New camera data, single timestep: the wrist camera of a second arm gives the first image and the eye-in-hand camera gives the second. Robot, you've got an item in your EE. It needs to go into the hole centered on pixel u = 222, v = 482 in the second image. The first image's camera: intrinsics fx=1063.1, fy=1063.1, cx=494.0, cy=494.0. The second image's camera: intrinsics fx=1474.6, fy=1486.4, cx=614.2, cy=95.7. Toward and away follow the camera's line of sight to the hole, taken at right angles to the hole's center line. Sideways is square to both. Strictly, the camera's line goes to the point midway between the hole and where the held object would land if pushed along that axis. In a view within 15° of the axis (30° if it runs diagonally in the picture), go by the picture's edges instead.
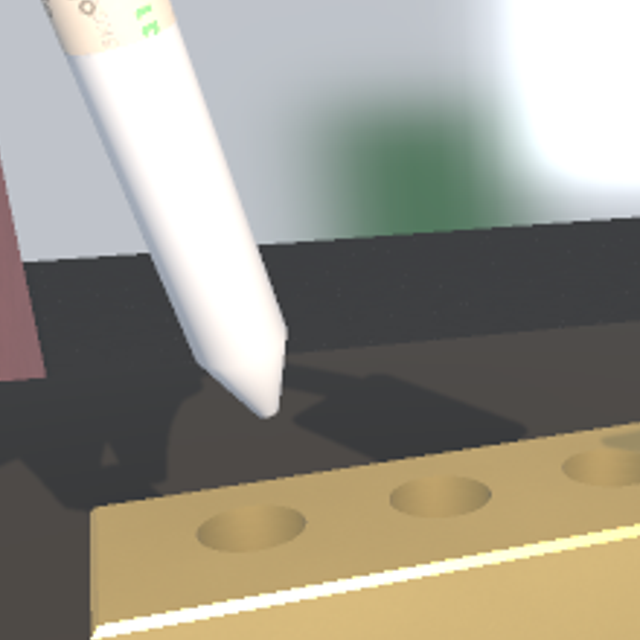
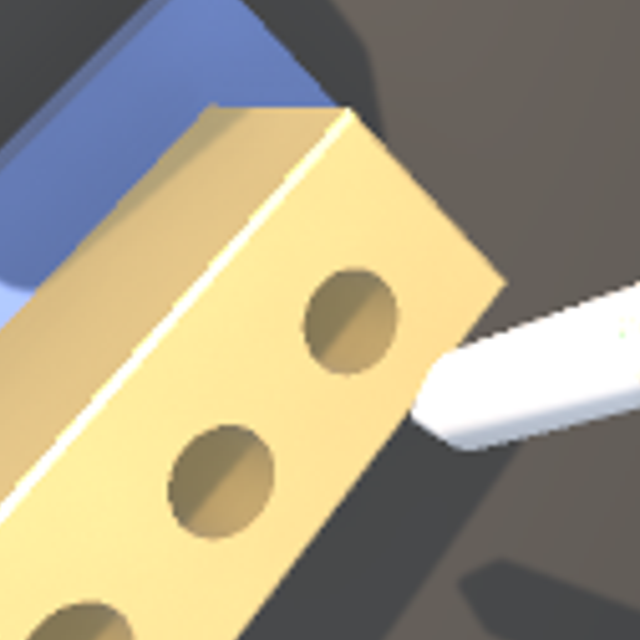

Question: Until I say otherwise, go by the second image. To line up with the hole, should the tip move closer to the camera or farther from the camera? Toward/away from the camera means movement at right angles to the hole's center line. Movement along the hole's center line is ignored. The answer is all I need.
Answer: closer
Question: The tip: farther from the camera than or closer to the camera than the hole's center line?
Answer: farther
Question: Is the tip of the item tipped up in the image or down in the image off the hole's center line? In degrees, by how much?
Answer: 16.6° down
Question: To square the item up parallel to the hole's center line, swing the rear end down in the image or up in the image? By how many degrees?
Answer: 16.6° down
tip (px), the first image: (267, 410)
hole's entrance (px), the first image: (440, 495)
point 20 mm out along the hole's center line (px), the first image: (433, 362)
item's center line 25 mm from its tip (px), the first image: (205, 253)
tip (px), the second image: (422, 413)
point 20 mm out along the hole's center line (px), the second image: (290, 516)
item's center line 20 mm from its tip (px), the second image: (503, 387)
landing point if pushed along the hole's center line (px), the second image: (375, 397)
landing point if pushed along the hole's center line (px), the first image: (277, 492)
